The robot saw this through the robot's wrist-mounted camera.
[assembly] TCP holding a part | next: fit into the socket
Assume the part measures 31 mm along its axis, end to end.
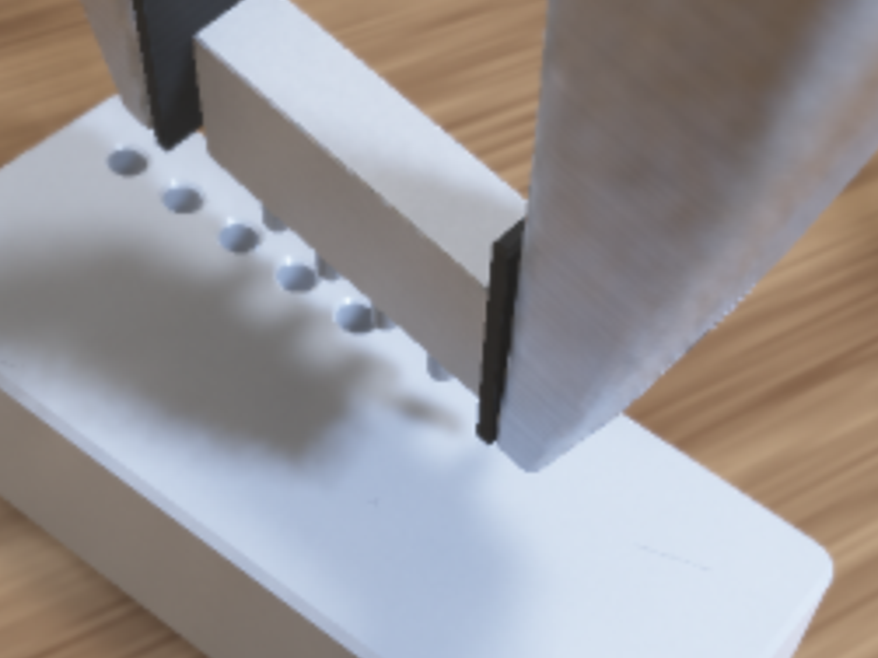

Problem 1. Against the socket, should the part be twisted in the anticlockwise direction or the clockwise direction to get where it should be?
anticlockwise

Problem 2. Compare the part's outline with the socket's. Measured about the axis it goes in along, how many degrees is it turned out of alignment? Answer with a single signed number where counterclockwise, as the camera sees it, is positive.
-7 degrees

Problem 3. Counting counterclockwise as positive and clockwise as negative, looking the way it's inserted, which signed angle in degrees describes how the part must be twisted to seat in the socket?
7°

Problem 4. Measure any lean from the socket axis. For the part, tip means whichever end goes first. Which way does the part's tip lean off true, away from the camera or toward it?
Away

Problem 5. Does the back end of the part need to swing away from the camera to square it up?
Yes

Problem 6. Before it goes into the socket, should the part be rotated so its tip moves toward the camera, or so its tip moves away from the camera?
It should be rotated so its tip moves toward the camera.

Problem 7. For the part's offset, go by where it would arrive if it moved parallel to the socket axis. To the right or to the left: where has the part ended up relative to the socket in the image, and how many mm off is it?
To the right, 16.4 mm

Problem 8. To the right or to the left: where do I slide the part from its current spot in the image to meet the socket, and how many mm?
To the left, 16.4 mm

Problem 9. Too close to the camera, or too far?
Too close.

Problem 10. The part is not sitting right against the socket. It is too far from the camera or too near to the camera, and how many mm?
Too near to the camera, by 13.2 mm.

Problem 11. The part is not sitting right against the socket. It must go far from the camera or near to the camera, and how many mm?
Far from the camera, by 13.2 mm.

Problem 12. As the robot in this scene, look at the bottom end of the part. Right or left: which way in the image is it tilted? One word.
right
